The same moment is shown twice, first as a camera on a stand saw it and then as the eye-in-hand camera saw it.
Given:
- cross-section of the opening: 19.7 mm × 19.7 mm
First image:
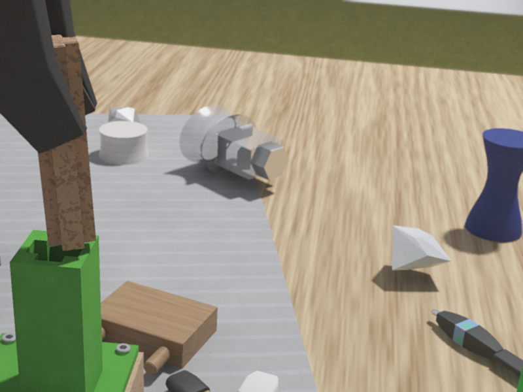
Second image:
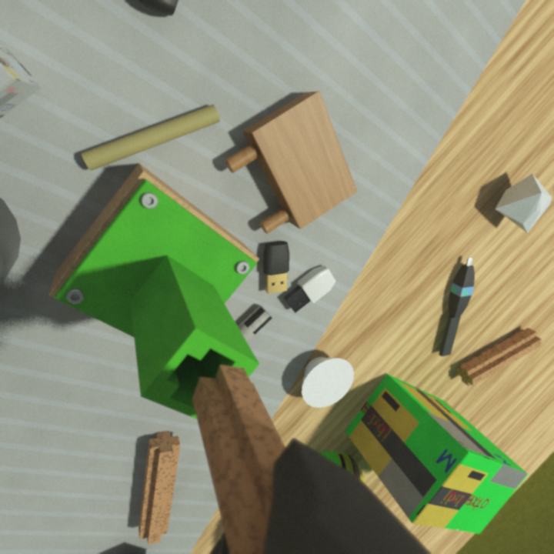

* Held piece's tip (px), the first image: (71, 240)
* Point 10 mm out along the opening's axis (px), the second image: (210, 400)
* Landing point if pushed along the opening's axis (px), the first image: (72, 247)
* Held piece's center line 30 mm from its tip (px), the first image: (64, 165)
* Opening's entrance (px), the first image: (55, 248)
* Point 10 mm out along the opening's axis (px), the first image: (54, 224)
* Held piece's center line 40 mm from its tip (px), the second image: (264, 500)
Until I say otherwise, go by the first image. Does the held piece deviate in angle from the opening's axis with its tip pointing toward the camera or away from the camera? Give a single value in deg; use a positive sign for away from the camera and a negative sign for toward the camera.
-2
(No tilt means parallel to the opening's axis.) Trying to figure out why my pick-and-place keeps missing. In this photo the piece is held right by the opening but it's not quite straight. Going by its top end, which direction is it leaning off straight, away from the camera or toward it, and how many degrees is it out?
Away from the camera, 2°
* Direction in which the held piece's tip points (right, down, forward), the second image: [-0.34, -0.33, 0.88]
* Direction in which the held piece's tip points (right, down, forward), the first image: [0.00, 0.92, 0.40]
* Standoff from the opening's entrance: 3 mm
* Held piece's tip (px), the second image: (223, 390)
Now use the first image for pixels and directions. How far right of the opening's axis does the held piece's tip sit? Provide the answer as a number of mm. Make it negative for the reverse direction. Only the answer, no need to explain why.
6
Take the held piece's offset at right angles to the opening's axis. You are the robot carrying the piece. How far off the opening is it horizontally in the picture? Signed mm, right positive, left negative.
+6 mm
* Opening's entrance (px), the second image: (203, 379)
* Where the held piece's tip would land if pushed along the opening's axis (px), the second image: (220, 383)
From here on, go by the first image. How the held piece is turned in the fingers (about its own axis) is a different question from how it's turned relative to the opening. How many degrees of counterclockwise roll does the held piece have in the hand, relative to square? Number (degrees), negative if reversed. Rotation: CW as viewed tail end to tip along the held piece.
14
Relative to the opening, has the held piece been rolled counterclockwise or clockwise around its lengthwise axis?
Counterclockwise
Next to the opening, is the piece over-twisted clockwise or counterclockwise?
counterclockwise
